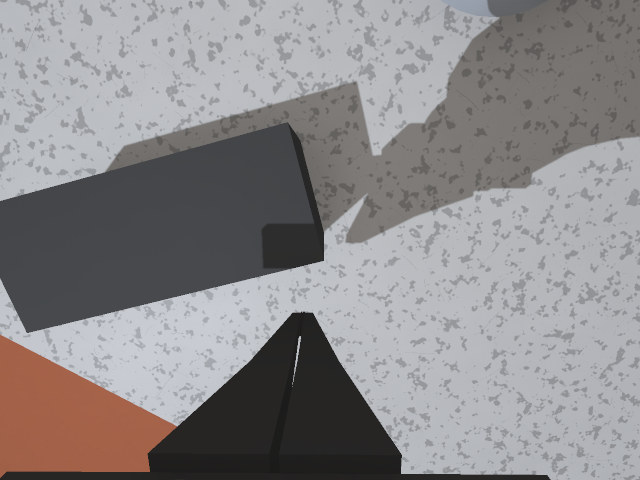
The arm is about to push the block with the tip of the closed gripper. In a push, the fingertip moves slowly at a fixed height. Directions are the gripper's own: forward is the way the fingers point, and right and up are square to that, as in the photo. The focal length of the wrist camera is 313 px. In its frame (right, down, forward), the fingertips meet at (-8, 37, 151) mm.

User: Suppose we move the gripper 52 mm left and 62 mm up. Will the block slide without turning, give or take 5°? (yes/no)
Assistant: no

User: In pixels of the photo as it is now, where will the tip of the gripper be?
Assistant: (184, 185)

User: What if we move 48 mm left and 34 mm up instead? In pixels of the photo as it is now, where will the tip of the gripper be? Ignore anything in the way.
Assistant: (197, 247)

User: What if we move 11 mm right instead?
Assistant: (325, 316)

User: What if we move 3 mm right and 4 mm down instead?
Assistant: (308, 323)

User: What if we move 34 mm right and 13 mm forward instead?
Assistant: (368, 304)
